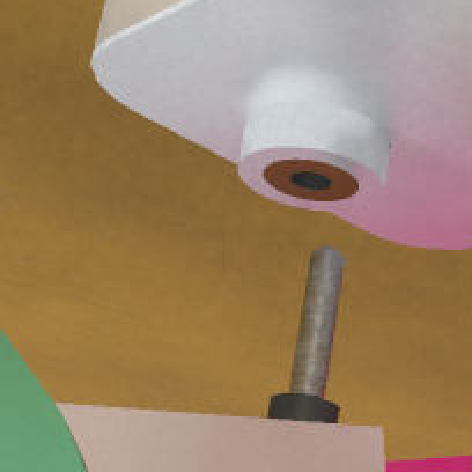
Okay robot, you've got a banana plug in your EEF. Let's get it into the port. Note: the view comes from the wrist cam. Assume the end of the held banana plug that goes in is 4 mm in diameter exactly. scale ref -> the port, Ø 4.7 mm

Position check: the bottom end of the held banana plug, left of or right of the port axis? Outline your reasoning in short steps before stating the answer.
Tip at (329, 251), port at (310, 180)
Gap along the axis ≈ 4.9 mm
Pushed straight in, it lands at (335, 212)
Its miss has a component of 28.9 px right
Scale that way ≈ 8.83 px/mm
Offset = 28.9 / 8.83 = 3.3 mm
=> Right

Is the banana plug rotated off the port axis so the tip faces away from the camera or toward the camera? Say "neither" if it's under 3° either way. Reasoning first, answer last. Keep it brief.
Tip at (329, 251)
10 mm back along its center line: (316, 334)
If it were straight, that would be at (316, 333)
The difference has a component of 0.3 px away from the camera
At about 2.67 px/mm, that's 0.3 / 2.67 = 0.1 mm
Its back end leans asin(0.1 / 10) = 1° that way, so its tip points toward the camera
=> neither

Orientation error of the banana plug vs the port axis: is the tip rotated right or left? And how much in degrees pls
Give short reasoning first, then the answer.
Tip at (329, 251)
10 mm back along its center line: (316, 334)
If it were straight, that would be at (316, 333)
The difference has a component of 0.4 px left
At about 8.95 px/mm, that's 0.4 / 8.95 = 0.0 mm
Its back end leans asin(0.0 / 10) = 0° that way
=> 0°

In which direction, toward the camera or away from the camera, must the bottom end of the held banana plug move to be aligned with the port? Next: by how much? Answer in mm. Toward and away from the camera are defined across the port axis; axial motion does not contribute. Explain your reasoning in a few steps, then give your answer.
Tip at (329, 251), port at (310, 180)
Gap along the axis ≈ 4.9 mm
Pushed straight in, it lands at (335, 212)
Its miss has a component of 27.3 px away from the camera
Scale that way ≈ 3.52 px/mm
Offset = 27.3 / 3.52 = 7.8 mm
=> Toward, 7.8 mm
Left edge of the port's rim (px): (289, 177)
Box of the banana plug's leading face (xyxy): [317, 246, 341, 255]
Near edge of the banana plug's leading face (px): (329, 247)
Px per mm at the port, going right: 9.1
